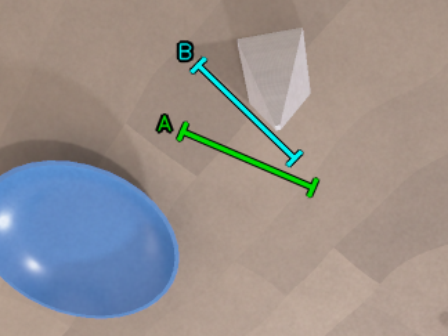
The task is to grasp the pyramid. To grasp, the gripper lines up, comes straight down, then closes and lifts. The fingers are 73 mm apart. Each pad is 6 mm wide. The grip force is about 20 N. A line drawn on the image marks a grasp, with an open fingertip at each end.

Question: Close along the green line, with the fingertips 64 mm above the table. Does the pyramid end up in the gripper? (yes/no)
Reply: no
